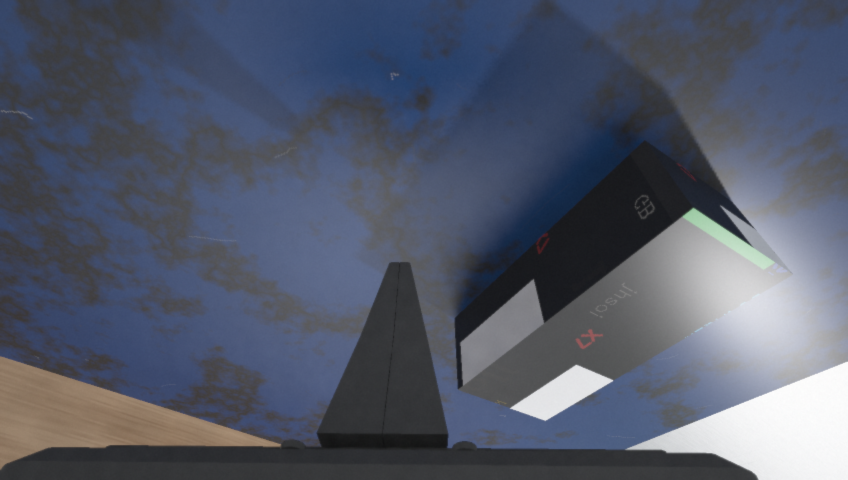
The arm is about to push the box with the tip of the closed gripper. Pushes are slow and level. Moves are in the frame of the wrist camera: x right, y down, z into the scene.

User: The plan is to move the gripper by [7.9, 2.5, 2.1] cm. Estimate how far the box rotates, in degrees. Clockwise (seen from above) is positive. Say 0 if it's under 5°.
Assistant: 0

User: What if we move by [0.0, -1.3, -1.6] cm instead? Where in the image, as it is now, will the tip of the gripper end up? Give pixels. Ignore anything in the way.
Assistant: [397, 226]

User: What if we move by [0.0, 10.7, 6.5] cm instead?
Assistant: [407, 479]
